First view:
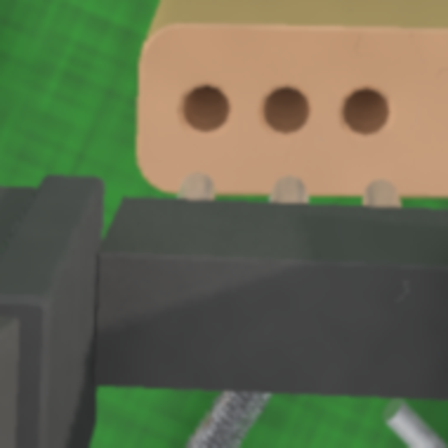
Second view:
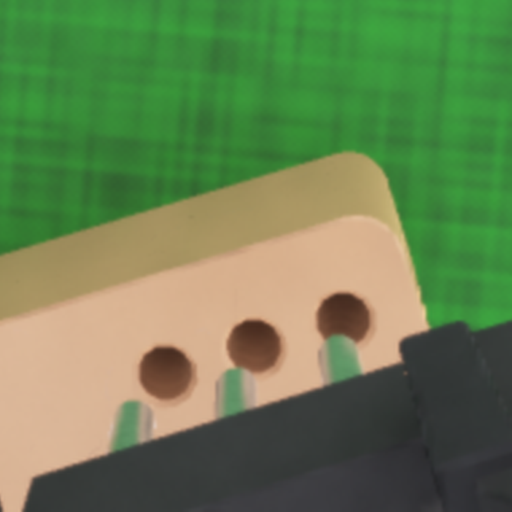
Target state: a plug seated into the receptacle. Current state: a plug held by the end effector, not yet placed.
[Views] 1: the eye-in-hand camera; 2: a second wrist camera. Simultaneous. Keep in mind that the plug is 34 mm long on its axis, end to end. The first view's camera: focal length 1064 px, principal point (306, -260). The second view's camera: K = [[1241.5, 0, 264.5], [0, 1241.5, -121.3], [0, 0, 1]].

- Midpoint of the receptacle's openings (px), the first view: (286, 111)
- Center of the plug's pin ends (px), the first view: (289, 194)
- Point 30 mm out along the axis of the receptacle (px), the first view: (292, 200)
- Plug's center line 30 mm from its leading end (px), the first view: (282, 305)
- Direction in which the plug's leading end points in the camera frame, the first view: [0.01, 0.04, 1.00]
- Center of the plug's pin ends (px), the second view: (236, 387)
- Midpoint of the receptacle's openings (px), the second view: (253, 348)
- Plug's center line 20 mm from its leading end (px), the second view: (237, 483)
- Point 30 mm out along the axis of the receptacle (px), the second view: (241, 462)
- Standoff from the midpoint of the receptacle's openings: 2.00 cm
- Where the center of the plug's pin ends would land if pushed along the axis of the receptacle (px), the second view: (245, 321)
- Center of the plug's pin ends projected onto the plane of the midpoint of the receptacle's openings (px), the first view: (285, 136)
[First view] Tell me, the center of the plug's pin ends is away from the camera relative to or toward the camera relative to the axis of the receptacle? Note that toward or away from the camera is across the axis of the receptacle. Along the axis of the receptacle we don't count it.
Away
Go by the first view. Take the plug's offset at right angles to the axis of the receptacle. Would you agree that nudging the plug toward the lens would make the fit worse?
No
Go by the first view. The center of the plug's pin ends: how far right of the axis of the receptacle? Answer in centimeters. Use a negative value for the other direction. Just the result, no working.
-0.03
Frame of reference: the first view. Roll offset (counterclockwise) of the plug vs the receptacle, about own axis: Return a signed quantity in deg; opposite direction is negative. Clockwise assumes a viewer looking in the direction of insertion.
0
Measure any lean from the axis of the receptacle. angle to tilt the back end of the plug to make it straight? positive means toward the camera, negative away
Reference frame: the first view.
-3°
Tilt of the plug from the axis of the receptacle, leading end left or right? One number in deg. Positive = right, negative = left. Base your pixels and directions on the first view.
2
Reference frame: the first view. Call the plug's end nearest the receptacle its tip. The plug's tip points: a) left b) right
b
